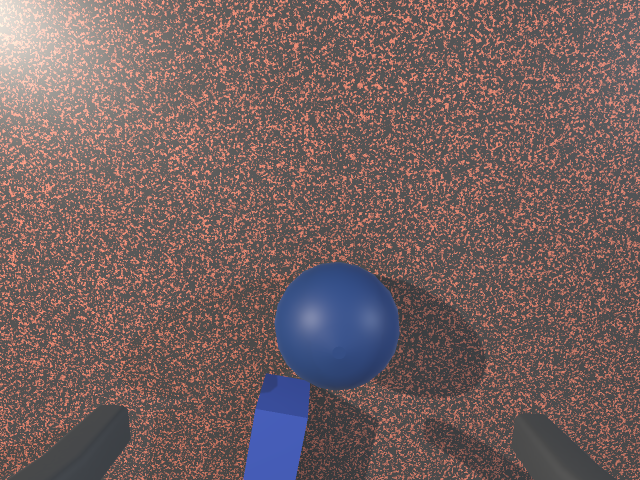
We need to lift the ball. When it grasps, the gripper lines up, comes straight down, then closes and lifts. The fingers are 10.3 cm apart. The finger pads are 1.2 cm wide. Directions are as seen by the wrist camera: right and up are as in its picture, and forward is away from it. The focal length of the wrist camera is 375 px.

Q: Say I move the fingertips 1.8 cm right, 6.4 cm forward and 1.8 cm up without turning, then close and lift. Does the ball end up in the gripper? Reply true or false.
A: true
